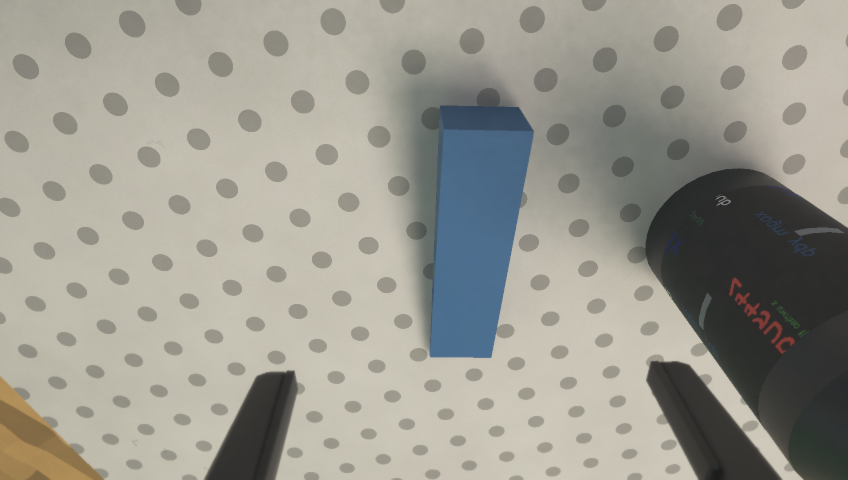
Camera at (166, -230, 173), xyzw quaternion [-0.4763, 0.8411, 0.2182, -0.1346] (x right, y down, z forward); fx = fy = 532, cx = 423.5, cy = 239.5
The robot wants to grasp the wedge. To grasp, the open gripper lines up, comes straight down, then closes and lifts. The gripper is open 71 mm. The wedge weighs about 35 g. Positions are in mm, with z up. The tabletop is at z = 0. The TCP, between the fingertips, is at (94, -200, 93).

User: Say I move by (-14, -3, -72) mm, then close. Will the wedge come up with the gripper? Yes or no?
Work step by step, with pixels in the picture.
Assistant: Open fingertips: (371, 242) and (586, 237)
Their height above the table: 21 mm
Way in: clear.
Between the pads: nothing. They close 3 mm short of it.
Answer: No
